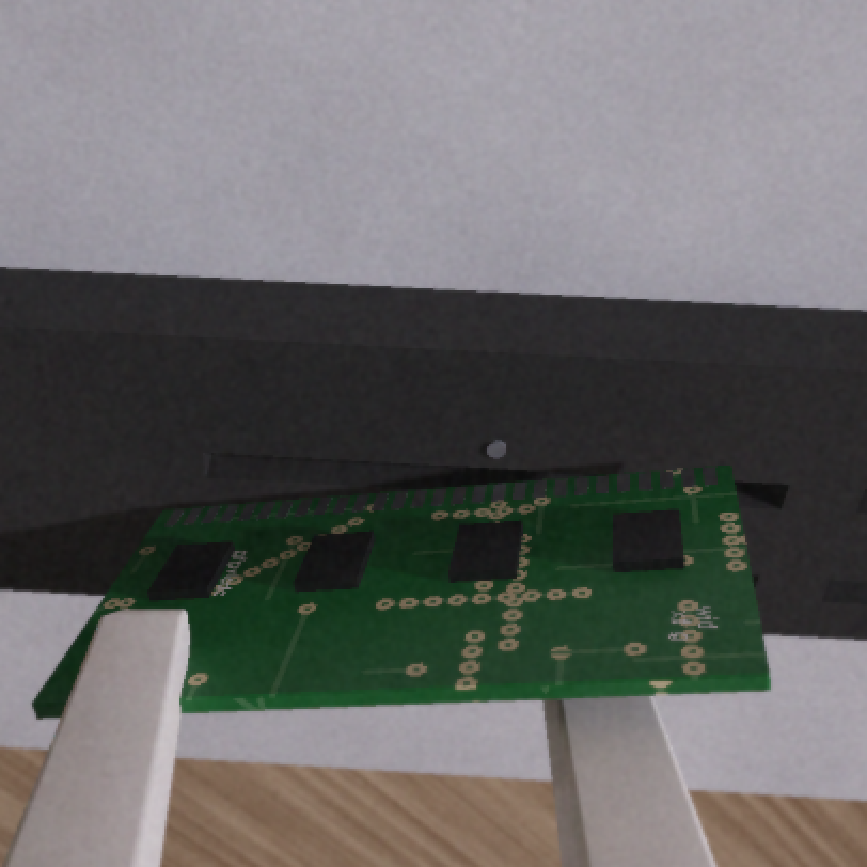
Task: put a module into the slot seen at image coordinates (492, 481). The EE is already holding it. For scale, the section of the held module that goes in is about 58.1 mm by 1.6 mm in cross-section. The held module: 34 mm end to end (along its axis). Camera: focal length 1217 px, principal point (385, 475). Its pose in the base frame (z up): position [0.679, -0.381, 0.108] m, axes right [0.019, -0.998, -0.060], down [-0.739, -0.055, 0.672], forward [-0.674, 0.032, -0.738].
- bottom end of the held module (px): (433, 494)
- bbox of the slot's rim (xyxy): [203, 452, 789, 509]
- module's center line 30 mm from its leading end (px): (383, 671)
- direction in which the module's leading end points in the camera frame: [0.17, -0.45, 0.88]
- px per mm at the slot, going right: 9.7
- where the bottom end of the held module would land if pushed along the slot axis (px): (434, 471)
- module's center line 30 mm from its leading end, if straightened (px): (422, 742)

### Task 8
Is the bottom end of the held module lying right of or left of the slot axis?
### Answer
left

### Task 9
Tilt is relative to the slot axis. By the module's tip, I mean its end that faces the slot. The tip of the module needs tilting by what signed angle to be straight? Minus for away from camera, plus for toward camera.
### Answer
+15°

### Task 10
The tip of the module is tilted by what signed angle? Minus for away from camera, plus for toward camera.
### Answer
-15°

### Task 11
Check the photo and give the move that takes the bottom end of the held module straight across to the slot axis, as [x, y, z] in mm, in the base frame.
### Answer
[-0.9, -6.0, 0.0]

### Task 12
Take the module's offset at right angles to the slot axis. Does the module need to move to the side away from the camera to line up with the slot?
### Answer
Yes

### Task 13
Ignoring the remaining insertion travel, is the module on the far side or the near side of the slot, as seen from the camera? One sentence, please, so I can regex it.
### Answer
It is on the near side.

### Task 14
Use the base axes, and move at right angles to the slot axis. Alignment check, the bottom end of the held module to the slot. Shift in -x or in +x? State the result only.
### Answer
-x

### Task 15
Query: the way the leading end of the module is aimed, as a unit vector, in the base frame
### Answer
[-0.25, -0.11, -0.96]

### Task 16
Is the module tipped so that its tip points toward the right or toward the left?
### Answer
Its tip points toward the right.

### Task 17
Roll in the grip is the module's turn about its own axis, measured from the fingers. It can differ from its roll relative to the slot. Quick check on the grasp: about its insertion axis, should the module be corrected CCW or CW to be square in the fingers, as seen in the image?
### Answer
CW

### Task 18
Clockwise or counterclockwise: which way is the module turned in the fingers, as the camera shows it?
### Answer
counterclockwise

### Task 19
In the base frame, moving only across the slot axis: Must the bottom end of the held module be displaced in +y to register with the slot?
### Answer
no

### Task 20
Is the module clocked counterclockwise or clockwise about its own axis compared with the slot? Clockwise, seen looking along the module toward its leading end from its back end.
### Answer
counterclockwise

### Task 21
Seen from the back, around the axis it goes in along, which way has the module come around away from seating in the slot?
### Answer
Counterclockwise
